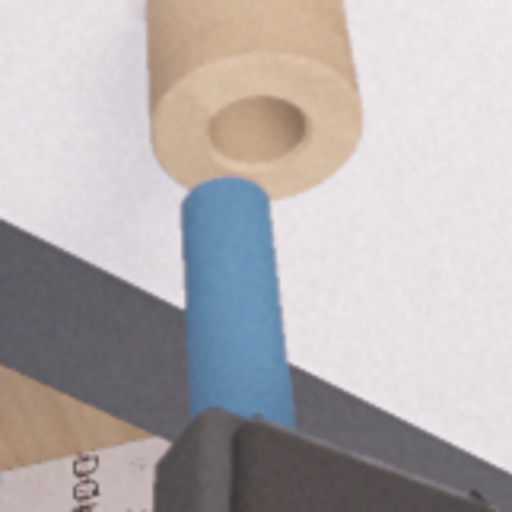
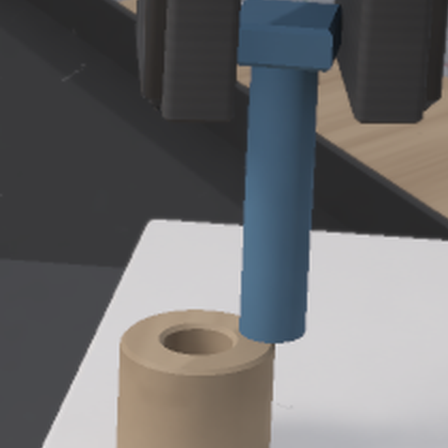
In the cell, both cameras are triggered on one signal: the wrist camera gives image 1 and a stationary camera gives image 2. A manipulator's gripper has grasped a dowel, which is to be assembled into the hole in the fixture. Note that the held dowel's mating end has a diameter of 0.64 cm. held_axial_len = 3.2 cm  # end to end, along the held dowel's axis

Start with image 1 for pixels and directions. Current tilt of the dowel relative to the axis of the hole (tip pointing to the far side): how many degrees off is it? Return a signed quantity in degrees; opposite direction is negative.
0
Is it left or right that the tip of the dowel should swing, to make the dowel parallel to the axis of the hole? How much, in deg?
0°
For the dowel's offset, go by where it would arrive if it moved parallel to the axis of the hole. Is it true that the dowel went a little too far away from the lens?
Yes
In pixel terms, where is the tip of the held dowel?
[225, 208]
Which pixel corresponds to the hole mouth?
[257, 134]
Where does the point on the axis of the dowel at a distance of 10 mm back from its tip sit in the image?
[235, 337]
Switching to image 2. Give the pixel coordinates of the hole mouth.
[198, 338]
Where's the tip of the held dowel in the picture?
[272, 329]
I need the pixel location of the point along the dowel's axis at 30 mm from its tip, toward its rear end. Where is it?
[286, 29]
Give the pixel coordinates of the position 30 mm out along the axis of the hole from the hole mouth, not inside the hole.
[211, 34]
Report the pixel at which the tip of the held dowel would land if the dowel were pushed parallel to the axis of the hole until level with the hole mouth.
[272, 331]
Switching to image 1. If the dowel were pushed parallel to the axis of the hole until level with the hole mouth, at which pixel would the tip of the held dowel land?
[225, 206]
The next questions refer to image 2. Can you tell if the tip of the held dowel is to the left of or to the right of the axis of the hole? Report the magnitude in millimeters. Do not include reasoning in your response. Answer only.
right, 7.0 mm
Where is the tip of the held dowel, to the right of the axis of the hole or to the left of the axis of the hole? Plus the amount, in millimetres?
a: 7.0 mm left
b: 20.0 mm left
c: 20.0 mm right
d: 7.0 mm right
d
